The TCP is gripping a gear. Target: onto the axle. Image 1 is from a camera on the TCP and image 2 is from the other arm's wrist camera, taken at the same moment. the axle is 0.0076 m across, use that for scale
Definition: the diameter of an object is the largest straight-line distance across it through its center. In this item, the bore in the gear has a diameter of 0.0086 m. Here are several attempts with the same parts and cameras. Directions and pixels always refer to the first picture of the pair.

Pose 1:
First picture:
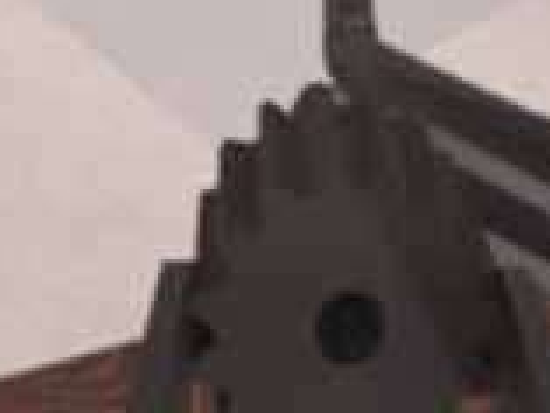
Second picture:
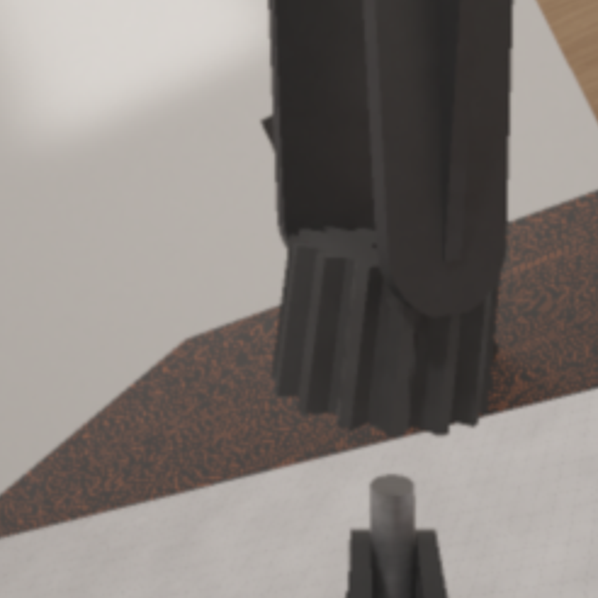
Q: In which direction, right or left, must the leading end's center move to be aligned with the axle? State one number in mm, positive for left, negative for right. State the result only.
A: -4.6
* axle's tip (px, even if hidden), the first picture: (360, 163)
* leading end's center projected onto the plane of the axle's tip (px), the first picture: (330, 162)

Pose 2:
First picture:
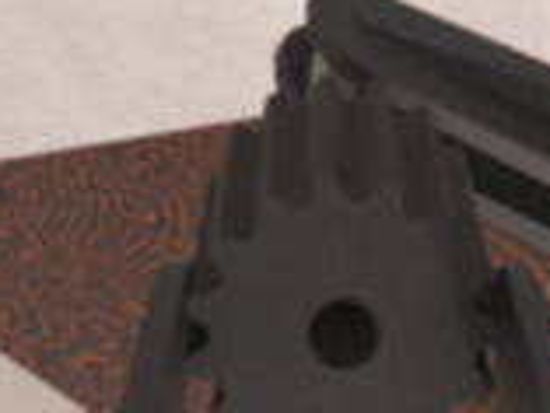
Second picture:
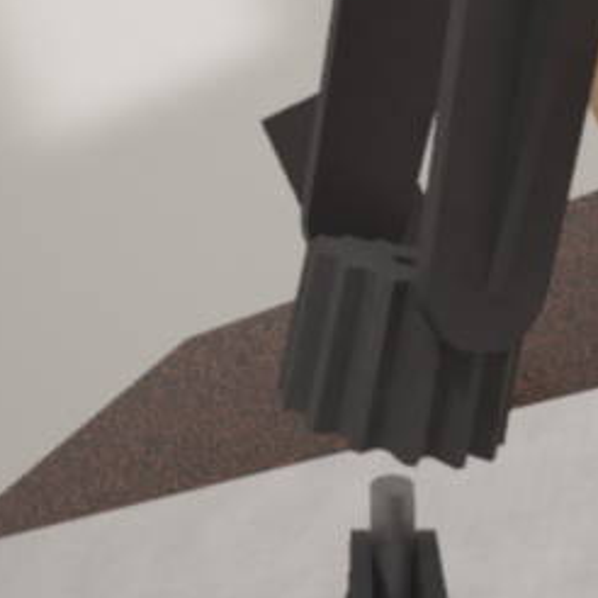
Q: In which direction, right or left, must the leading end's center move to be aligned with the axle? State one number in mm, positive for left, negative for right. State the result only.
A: 2.8
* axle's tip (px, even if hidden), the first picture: (328, 128)
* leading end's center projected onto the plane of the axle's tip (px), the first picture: (345, 141)

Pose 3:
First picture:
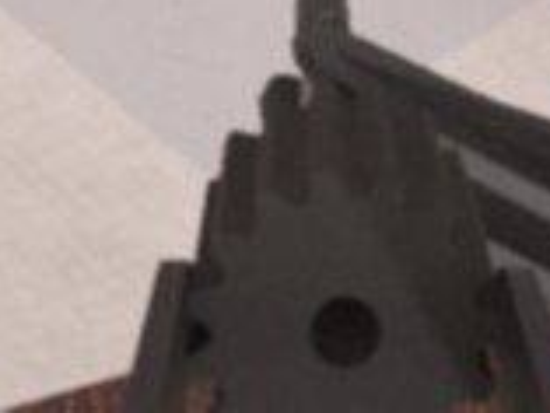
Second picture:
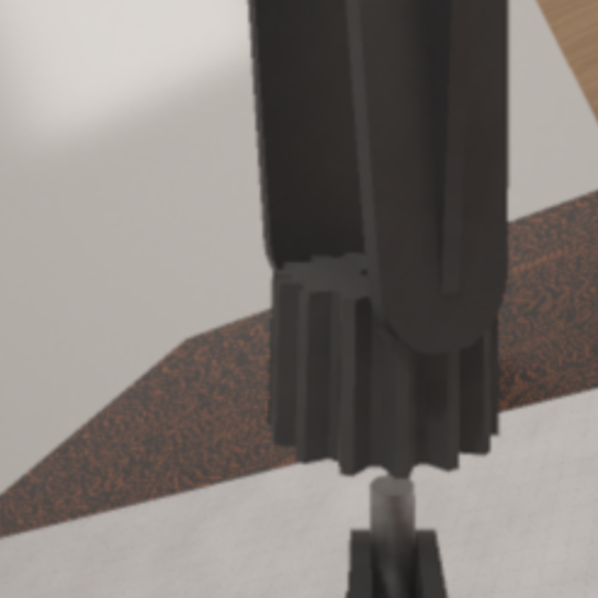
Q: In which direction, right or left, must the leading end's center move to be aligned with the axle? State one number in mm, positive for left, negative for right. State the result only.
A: 1.7
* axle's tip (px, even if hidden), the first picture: (324, 150)
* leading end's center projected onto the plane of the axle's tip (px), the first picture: (336, 169)

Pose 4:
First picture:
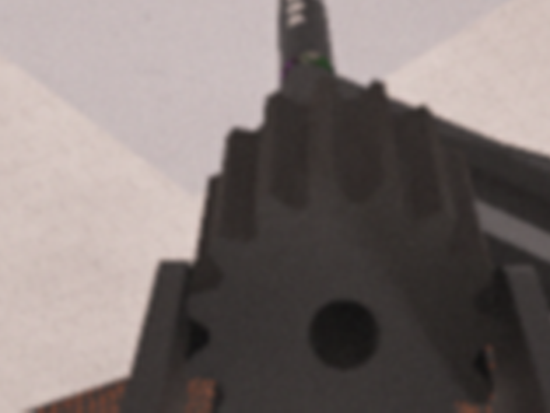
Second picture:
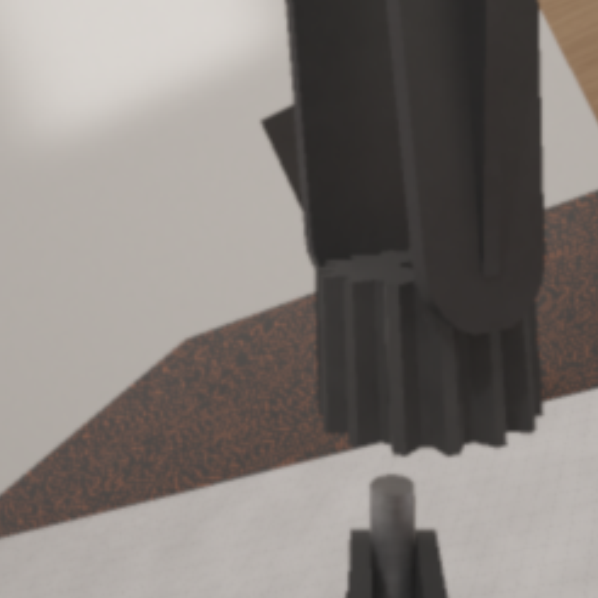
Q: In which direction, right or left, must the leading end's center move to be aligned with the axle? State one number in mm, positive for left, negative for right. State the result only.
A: 3.0
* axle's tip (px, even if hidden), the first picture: (317, 202)
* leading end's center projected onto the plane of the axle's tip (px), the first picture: (333, 162)

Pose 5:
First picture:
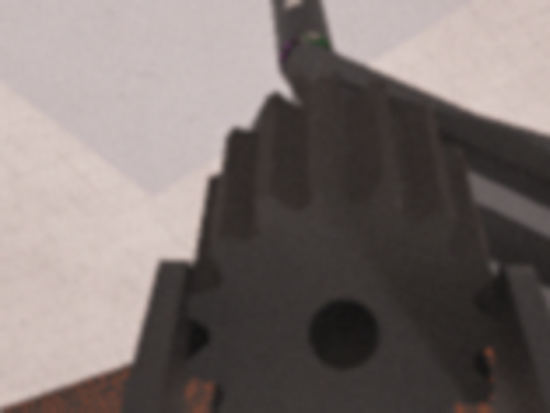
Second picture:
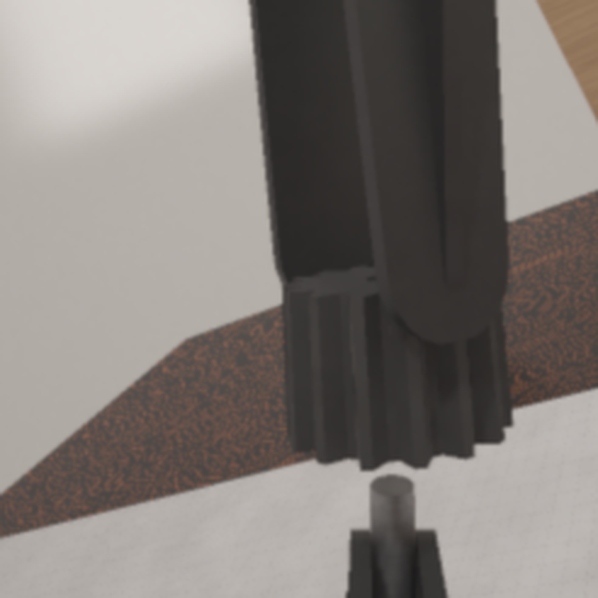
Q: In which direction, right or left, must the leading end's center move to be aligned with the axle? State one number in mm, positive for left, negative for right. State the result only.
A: 0.8
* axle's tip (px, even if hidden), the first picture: (328, 179)
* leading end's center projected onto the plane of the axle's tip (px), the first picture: (332, 171)
